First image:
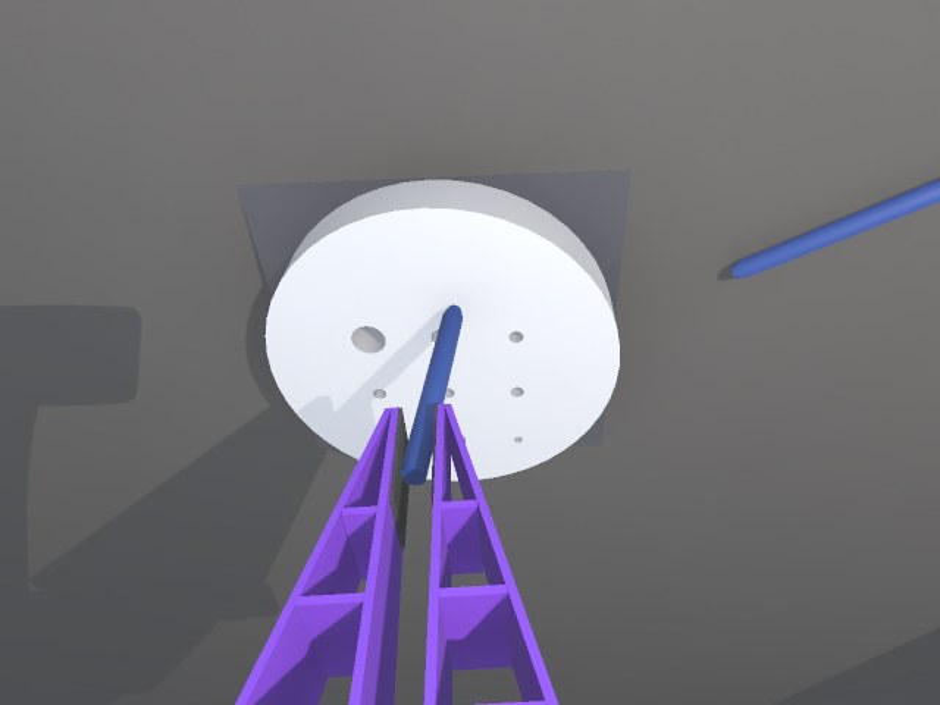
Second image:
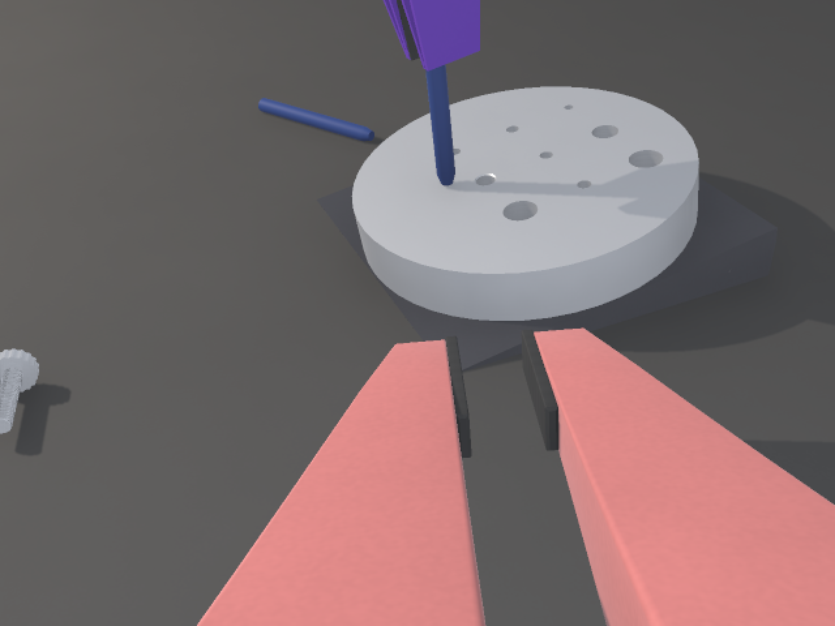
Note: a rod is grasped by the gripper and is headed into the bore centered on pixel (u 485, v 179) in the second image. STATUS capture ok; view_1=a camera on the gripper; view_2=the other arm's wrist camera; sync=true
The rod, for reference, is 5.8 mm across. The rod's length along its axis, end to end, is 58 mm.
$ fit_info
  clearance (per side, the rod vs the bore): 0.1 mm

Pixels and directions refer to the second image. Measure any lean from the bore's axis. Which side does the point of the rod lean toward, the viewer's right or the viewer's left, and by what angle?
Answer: The viewer's left, 4°
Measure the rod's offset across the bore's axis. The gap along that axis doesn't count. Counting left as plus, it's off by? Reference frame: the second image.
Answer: 12 mm
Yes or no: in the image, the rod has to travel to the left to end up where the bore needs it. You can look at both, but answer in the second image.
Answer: No
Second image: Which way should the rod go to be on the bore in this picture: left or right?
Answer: right
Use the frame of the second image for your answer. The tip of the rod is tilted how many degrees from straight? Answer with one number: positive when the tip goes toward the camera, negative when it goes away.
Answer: -4°
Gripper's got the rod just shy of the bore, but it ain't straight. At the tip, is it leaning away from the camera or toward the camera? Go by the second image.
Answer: Away
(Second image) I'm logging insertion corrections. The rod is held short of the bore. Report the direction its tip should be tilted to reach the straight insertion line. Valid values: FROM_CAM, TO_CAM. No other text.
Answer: TO_CAM
